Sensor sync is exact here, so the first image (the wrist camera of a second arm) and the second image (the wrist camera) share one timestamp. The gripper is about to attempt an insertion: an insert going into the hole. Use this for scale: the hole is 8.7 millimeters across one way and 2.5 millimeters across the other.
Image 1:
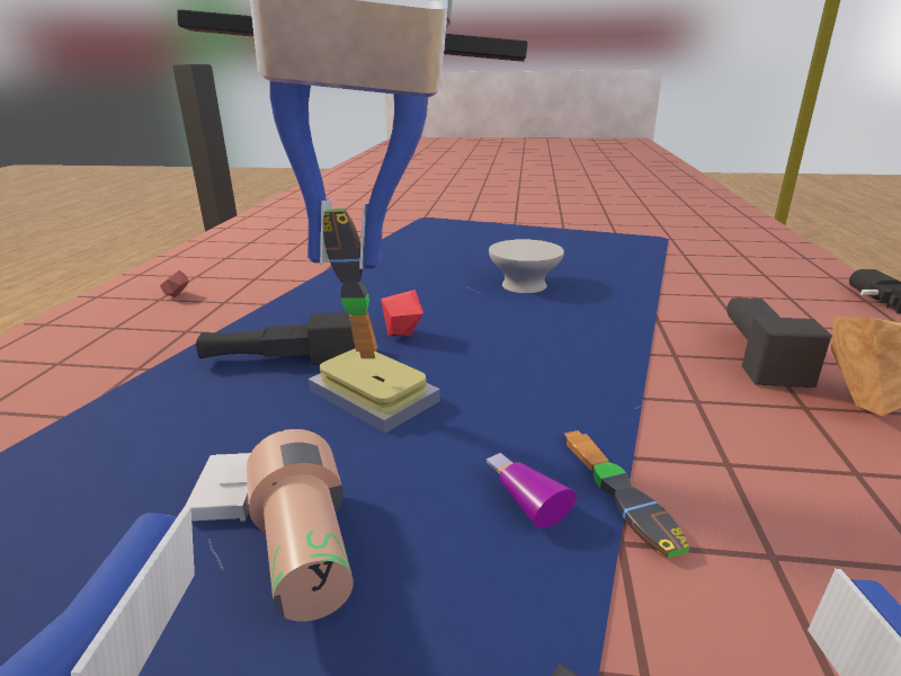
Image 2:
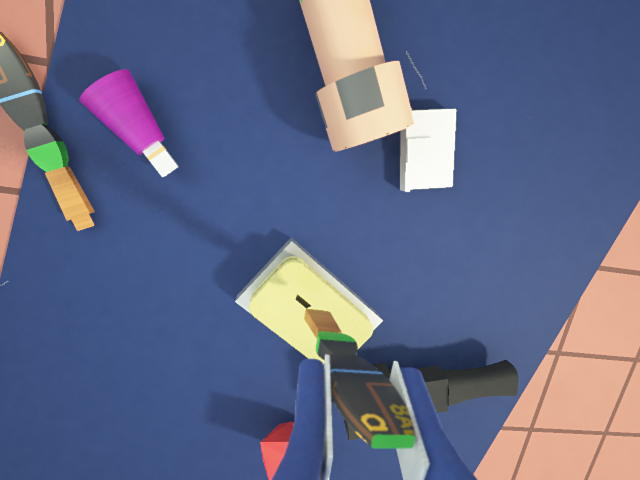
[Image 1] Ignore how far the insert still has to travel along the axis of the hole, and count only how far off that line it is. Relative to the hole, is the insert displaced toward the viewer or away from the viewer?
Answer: Toward the viewer

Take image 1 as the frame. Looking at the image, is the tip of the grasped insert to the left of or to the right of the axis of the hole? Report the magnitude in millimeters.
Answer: 4.2 mm left

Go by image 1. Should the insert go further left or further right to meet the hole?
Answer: right

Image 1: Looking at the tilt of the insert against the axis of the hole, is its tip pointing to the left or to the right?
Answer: right

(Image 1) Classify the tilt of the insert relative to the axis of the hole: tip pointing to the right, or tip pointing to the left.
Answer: right

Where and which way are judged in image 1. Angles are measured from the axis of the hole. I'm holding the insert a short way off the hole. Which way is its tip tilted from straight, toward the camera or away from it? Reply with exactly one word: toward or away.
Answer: away

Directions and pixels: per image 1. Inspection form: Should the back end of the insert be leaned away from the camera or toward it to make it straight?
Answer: The back end should be leaned 7° away from the camera.

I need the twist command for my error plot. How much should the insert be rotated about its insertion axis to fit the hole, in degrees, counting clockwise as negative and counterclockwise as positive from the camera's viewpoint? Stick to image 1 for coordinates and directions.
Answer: -32°

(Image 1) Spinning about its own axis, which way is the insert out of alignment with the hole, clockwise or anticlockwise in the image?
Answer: It's out anticlockwise.
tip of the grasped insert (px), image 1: (368, 358)
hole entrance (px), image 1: (379, 378)
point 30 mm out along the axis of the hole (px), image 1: (375, 322)
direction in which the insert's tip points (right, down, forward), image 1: [0.11, 0.83, 0.54]
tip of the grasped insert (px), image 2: (314, 311)
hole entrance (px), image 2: (302, 302)
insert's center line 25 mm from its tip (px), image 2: (329, 335)
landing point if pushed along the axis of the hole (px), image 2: (312, 298)
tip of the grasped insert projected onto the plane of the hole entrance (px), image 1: (370, 380)

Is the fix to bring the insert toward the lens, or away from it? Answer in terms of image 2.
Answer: Away from the lens, 0.9 mm.

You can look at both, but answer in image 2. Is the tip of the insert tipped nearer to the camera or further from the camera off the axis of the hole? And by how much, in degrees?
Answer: 7° further
